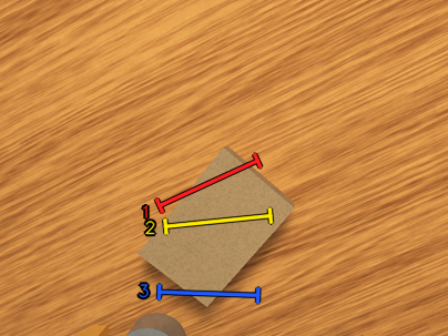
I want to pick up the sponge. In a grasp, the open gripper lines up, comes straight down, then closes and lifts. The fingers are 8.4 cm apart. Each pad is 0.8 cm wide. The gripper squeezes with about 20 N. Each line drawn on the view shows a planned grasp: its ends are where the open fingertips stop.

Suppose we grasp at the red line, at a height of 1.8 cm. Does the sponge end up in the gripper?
No
